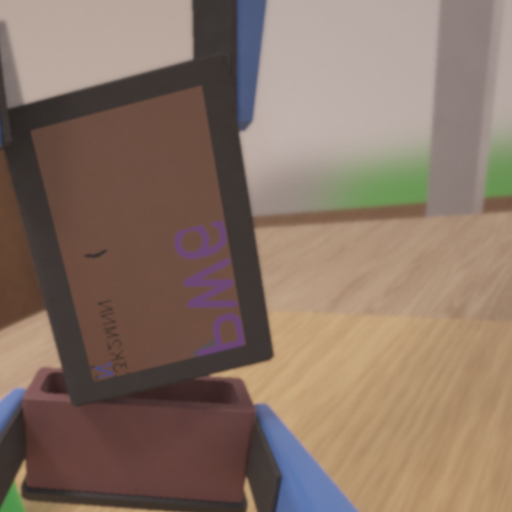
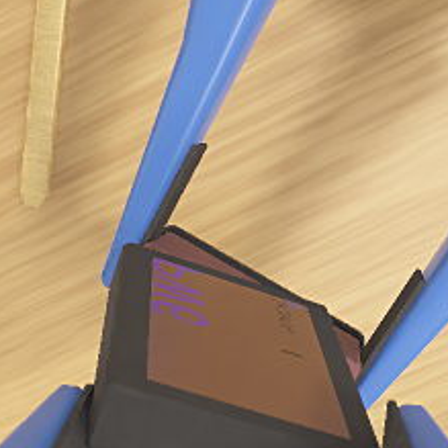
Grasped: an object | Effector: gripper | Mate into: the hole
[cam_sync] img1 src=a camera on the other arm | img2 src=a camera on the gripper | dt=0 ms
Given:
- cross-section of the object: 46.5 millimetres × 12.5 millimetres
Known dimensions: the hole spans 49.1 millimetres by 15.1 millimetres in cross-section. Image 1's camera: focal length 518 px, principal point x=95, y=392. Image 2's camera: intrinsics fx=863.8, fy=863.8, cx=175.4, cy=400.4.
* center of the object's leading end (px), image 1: x=169, y=378

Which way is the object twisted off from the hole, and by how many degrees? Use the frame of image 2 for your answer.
Counterclockwise, 8°

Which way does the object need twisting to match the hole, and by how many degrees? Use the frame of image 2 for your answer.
Clockwise, 8°

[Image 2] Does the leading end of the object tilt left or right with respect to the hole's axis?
left
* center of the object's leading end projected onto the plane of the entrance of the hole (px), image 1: x=167, y=403
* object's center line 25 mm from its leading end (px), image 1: x=146, y=271
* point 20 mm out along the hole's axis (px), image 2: x=218, y=367
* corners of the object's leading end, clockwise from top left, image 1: x=75, y=394, x=256, y=351, x=272, y=360, x=75, y=407
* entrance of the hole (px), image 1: x=138, y=386
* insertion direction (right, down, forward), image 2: [0.18, -0.29, 0.94]

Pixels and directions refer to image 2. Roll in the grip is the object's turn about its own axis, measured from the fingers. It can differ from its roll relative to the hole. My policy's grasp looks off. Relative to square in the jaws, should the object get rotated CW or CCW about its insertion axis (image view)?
CCW

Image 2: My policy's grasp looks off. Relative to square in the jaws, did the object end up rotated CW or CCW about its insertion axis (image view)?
CW
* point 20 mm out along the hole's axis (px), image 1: x=142, y=309
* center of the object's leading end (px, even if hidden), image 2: x=219, y=298
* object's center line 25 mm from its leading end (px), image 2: x=225, y=351

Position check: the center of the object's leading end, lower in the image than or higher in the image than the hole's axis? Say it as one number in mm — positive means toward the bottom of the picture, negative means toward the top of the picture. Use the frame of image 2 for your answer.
-12

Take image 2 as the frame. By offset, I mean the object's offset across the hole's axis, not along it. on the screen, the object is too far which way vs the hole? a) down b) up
b

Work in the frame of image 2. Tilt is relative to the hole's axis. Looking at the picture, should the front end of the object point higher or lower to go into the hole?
lower

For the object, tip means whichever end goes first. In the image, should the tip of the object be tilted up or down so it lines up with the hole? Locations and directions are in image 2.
down
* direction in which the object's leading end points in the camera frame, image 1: [0.24, 0.94, 0.25]
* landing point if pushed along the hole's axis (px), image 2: x=223, y=293
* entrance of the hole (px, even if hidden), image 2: x=230, y=345
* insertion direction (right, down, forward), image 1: [-0.02, 0.92, 0.40]

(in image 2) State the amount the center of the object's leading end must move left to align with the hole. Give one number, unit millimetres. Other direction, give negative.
-2

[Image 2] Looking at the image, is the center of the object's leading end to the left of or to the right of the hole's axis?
left

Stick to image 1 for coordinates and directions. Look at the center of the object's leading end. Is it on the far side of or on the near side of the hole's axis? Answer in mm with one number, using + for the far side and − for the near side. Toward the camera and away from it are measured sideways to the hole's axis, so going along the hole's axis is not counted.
-9

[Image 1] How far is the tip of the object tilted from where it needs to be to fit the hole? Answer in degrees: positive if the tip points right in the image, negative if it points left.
+16°

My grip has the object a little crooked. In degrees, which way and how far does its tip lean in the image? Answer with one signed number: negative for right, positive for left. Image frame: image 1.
-16°
